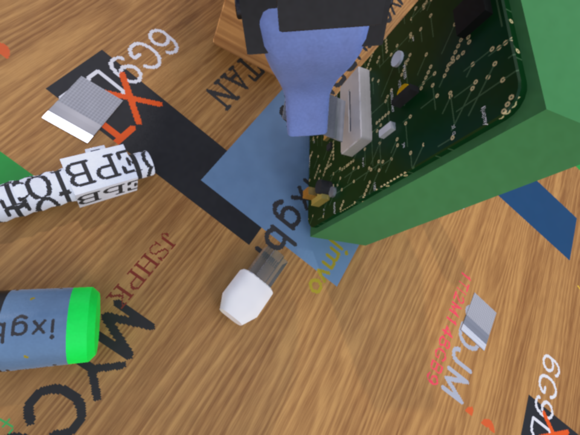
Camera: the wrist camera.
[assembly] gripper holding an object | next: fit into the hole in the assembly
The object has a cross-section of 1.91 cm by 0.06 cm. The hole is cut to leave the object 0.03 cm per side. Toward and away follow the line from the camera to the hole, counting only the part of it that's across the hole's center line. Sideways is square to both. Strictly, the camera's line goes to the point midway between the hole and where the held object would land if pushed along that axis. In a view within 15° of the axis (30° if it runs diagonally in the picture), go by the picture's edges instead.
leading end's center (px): (343, 121)
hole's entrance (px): (349, 110)
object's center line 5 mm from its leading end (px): (333, 116)
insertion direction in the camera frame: [0.92, 0.16, 0.36]
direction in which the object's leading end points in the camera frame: [0.89, 0.25, 0.39]
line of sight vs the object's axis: 64 degrees
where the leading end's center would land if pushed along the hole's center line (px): (349, 123)
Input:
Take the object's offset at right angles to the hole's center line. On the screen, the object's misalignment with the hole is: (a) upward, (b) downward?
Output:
(b) downward
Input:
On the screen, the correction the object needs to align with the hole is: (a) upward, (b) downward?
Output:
(a) upward
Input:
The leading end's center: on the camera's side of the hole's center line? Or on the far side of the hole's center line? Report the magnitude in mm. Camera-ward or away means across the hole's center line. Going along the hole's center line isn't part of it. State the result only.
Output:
camera's side, 3 mm
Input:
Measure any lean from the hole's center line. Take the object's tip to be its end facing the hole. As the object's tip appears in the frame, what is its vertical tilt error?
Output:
Tip tilted down
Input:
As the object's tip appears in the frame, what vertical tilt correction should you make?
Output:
Tip tilted up
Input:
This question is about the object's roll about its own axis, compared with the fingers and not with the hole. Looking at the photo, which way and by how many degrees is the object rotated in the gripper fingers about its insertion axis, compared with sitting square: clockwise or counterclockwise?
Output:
clockwise, 15°
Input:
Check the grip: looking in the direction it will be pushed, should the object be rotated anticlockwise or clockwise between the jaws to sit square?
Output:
It should be rotated anticlockwise between the jaws.
